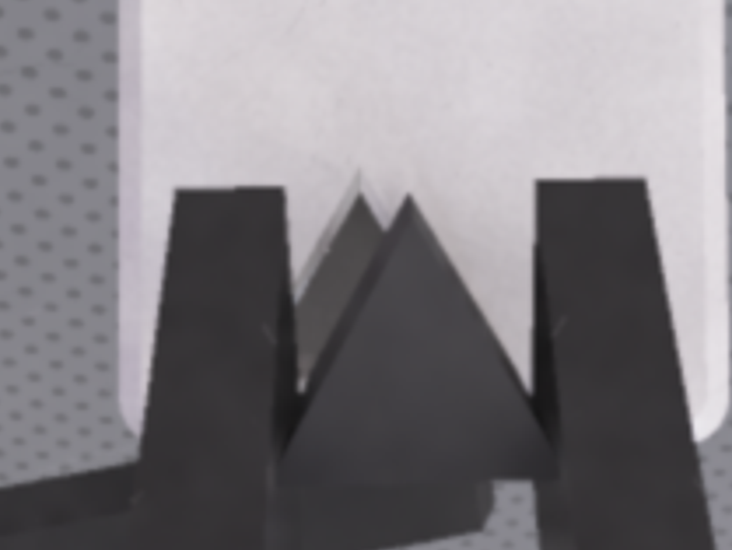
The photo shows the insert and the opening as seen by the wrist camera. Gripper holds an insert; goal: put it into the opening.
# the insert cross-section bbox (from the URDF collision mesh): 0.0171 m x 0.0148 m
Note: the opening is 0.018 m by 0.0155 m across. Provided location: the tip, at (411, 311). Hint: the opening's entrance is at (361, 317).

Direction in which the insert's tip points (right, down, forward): [0.01, 0.05, 1.00]

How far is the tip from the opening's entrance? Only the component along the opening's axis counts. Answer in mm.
Can't tell exactly from nearly end-on: about 0 to 11 mm. A look from the side would settle it.
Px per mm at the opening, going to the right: 12.2
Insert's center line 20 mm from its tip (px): (413, 337)

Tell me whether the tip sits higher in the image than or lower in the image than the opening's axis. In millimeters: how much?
0.5 mm higher
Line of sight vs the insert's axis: 5°
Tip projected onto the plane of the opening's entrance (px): (411, 311)
